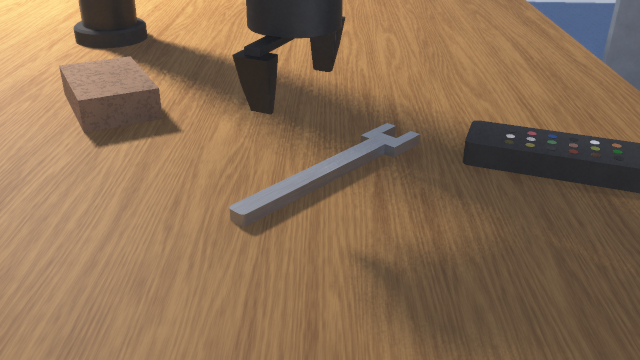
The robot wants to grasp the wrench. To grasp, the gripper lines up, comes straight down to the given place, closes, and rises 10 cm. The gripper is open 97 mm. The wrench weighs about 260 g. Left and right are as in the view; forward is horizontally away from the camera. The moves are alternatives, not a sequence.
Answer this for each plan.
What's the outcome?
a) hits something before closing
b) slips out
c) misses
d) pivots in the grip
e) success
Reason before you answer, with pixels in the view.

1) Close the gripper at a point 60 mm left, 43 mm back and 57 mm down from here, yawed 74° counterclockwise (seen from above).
Open fingertips: (170, 162) and (259, 204)
Their height above the table: 6 mm
Way in: a finger hits the wrench at (253, 203).
Answer: a

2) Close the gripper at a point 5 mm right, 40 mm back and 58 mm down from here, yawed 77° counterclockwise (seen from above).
Open fingertips: (252, 164) and (354, 203)
Their height above the table: 5 mm
Way in: clear.
The fingers overlap it by 4 mm from their tips.
Width at the pads: 17 mm
Once gripped, the pads press on it head-on.
Weight: about 260 g
Center of mass: (337, 166), 40 mm horizontally from the middle of where it's gripped
The pads can hold that.
Answer: e

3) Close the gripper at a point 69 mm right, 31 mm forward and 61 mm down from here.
Open fingertips: (357, 171) and (396, 126)
Their height above the table: 1 mm
Way in: a finger hits the wrench at (352, 160).
Answer: a

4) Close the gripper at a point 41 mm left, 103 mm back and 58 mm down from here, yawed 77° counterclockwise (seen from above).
Open fingertips: (177, 205) and (284, 256)
Their height above the table: 5 mm
Way in: clear.
Between the pads: nothing. They close 5 mm to the side of it.
Answer: c

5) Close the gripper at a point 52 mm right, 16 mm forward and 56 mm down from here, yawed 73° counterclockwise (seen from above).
Open fingertips: (315, 132) and (409, 167)
Their height above the table: 6 mm
Way in: clear.
The fingers overlap it by 3 mm from their tips.
Width at the pads: 15 mm
Once gripped, the pads press on it head-on.
Weight: about 260 g
Center of mass: (337, 166), 33 mm horizontally from the middle of where it's gripped
The pads can hold that.
Answer: e
